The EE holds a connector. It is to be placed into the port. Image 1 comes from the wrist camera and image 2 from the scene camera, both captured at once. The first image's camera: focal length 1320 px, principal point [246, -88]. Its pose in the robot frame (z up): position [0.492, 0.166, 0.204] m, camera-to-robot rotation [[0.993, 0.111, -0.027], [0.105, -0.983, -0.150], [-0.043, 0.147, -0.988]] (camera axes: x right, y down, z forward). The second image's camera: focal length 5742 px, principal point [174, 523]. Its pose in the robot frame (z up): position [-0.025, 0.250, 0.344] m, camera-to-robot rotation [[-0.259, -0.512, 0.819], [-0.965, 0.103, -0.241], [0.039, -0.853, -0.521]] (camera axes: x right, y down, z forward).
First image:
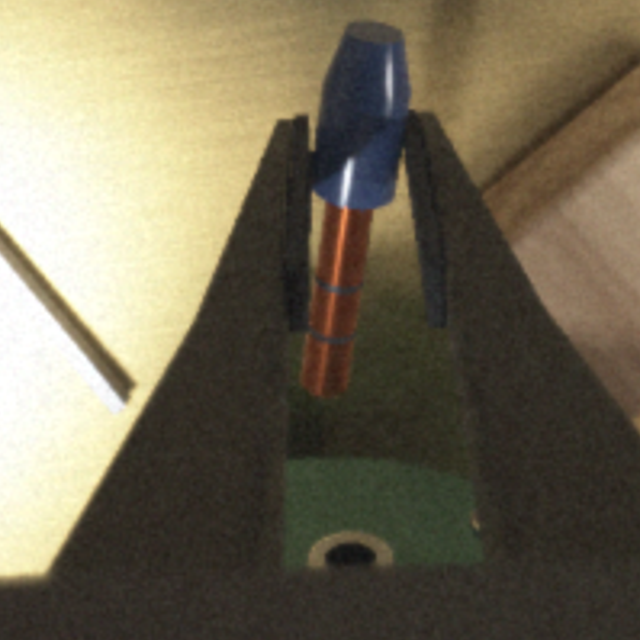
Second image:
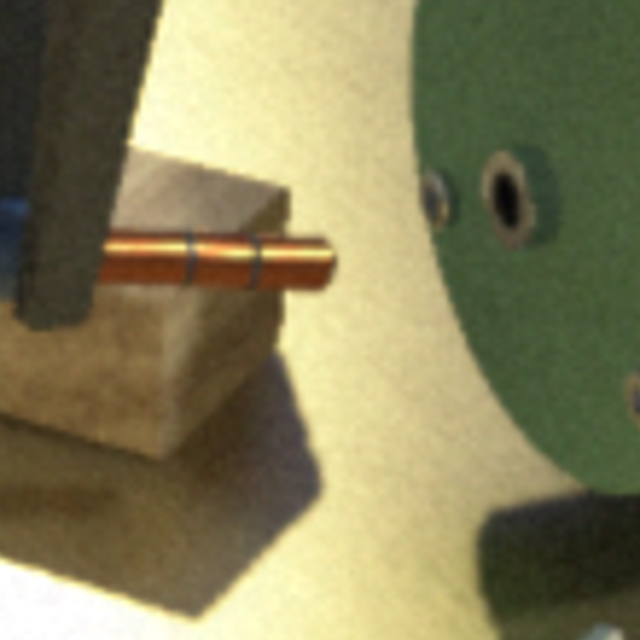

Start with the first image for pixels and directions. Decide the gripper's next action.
Swing the connector's back end 11° left and 9° away from the camera, pivoting on its tip. Shift the connector 2 mm right and 3 mm toward the camera. Then slide it straight in.
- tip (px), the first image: [323, 387]
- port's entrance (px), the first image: [350, 558]
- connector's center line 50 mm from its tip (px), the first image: [373, 41]
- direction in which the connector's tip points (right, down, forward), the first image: [-0.11, 0.95, 0.29]
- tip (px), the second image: [329, 265]
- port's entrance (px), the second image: [507, 200]
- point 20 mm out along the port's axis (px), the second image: [348, 231]
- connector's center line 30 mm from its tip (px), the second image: [69, 254]
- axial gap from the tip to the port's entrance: 23 mm
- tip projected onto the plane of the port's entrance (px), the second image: [514, 228]
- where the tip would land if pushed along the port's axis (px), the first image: [334, 547]
